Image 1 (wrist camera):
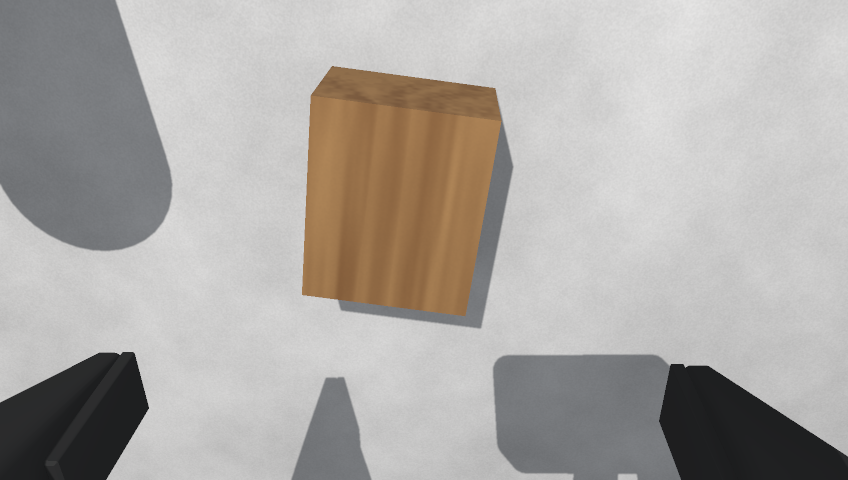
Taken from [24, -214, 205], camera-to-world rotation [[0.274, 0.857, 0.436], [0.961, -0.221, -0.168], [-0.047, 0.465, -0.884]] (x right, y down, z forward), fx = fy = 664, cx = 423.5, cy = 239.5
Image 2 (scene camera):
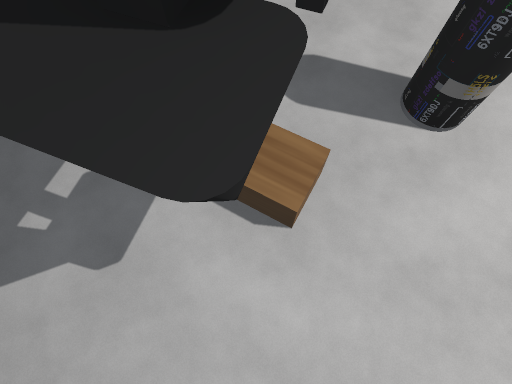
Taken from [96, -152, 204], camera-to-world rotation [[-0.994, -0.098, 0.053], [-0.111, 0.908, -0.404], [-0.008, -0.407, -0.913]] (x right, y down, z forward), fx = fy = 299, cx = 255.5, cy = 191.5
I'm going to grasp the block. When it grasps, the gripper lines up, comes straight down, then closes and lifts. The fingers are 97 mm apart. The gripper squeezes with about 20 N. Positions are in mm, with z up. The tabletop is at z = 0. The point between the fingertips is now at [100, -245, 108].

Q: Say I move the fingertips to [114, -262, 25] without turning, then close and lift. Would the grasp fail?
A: No

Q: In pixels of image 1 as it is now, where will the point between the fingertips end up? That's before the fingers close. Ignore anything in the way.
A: [381, 255]

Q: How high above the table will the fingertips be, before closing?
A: 25 mm
